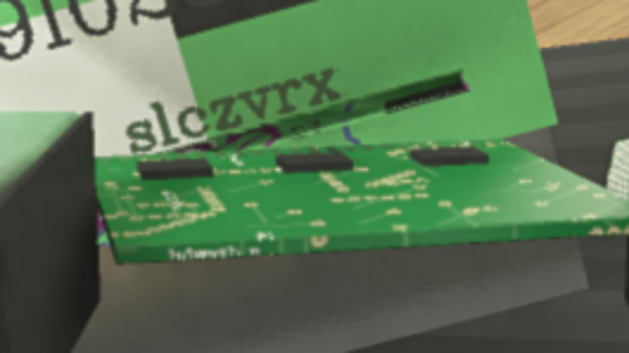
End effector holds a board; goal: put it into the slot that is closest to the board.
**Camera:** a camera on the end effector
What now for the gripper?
Tilt the board's tail end 13° to the left and 3° toward the bottom of the picture, pivoting on its leading end. Turn it 15° anticlockwise, as seen from its tail end. Shift the board 3.6 mm to the left. Then slide it straight in.
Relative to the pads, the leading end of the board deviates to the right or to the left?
Left
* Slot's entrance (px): [271, 133]
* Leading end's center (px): [298, 154]
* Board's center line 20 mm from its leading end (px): [338, 188]
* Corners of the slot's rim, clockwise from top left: [78, 176], [461, 72], [466, 89], [84, 193]
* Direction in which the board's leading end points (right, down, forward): [-0.23, -0.19, 0.96]
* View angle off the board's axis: 14°
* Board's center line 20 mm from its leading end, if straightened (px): [291, 200]
